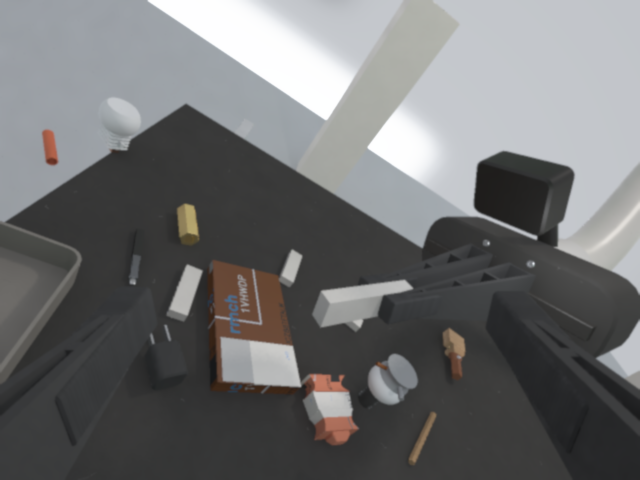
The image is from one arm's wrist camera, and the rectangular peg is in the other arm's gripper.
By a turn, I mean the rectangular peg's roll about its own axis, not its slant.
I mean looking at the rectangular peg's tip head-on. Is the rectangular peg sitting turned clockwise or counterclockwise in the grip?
Clockwise
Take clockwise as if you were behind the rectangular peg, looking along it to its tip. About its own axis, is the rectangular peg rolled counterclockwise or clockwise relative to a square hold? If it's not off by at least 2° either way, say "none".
Counterclockwise
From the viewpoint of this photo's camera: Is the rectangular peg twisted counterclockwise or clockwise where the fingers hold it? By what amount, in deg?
10° clockwise
